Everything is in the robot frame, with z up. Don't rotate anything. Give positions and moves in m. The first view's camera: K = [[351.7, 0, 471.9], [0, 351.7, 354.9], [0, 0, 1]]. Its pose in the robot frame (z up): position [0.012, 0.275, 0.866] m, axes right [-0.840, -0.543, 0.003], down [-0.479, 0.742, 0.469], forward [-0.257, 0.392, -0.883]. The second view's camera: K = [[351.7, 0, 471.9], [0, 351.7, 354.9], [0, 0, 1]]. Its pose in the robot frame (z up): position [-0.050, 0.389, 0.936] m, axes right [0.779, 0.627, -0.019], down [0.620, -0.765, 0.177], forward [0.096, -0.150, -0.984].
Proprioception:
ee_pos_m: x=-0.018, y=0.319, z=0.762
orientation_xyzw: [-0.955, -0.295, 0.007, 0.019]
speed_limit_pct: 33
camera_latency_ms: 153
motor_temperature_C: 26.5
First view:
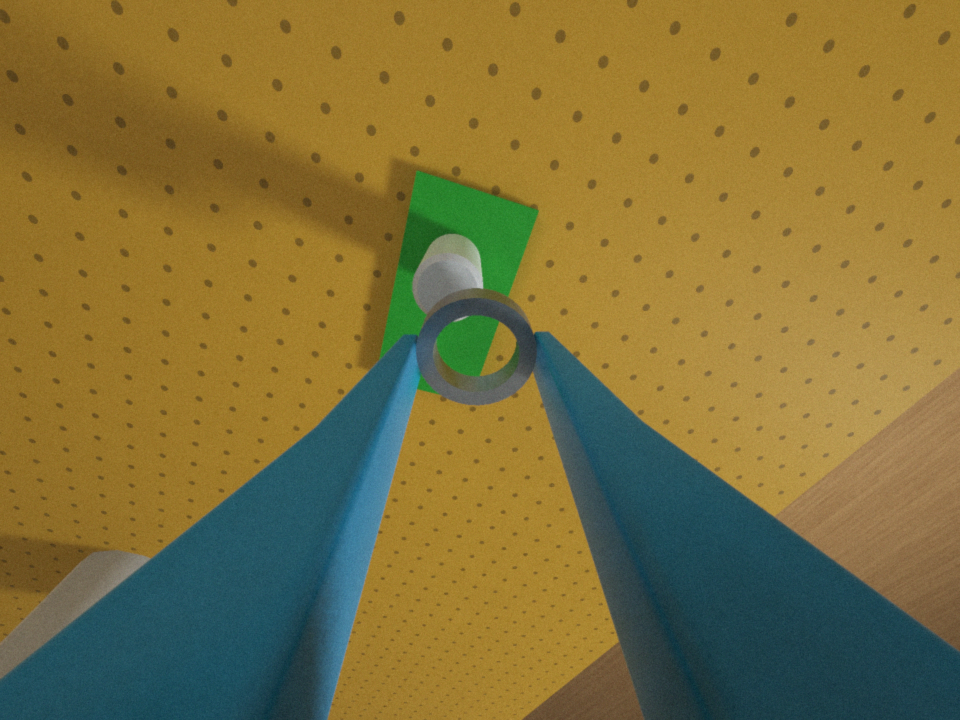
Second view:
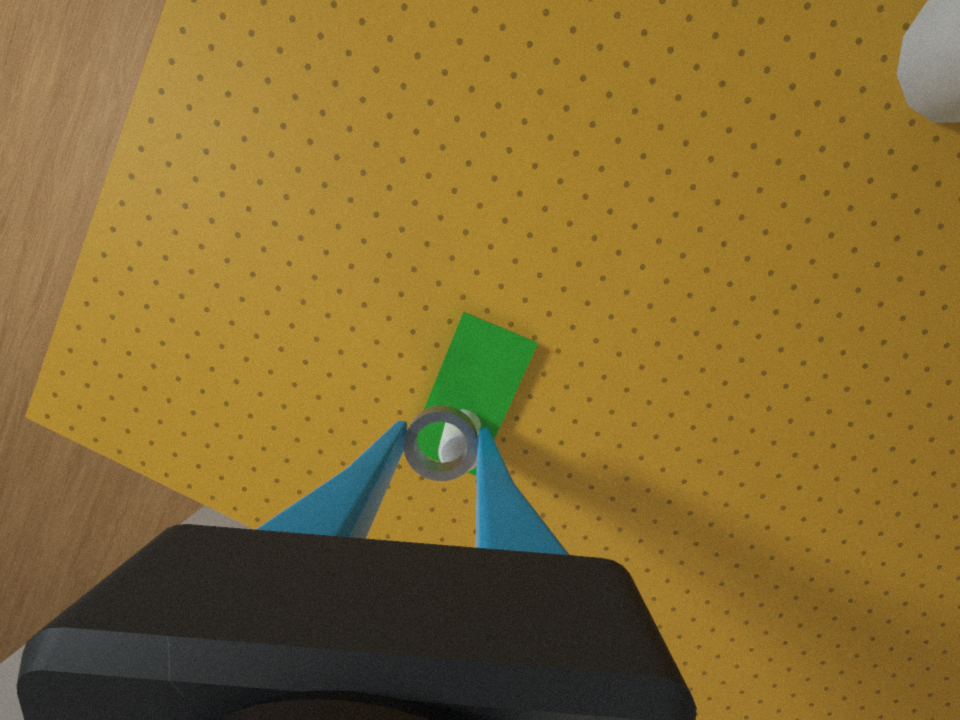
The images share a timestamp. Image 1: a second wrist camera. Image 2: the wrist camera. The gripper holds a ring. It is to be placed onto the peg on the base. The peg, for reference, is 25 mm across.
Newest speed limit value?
33%

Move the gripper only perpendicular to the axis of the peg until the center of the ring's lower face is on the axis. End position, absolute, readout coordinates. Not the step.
x=-0.002, y=0.313, z=0.762
